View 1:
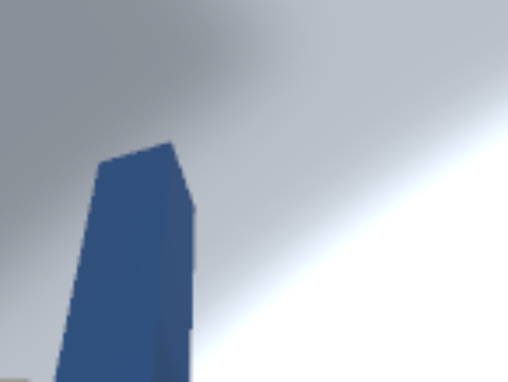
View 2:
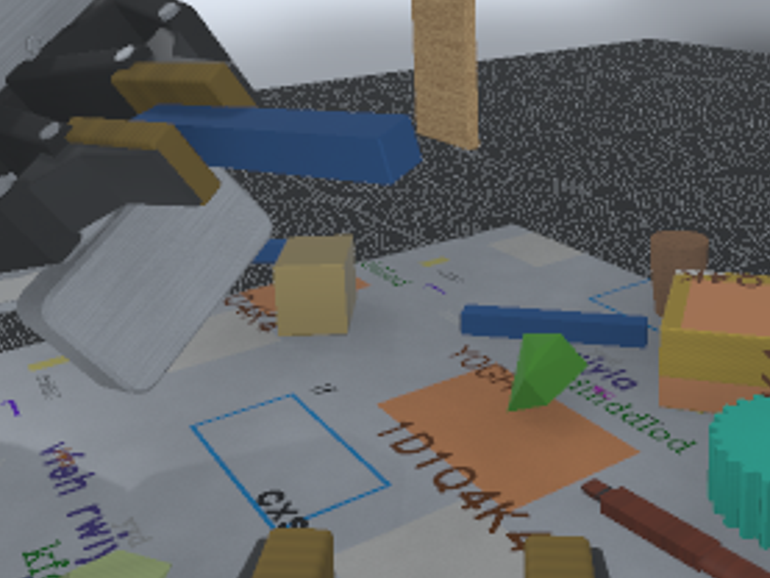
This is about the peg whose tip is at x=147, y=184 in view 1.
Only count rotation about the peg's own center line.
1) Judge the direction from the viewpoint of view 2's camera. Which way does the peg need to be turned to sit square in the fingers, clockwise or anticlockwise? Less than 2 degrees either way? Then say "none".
Anticlockwise
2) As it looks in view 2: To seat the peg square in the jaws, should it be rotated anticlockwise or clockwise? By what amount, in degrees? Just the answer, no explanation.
Anticlockwise, 19 degrees
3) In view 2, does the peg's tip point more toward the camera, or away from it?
Toward
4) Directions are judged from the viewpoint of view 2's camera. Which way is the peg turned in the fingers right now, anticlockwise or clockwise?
Clockwise
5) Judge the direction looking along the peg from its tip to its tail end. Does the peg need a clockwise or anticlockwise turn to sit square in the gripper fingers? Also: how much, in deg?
Anticlockwise, 19 degrees
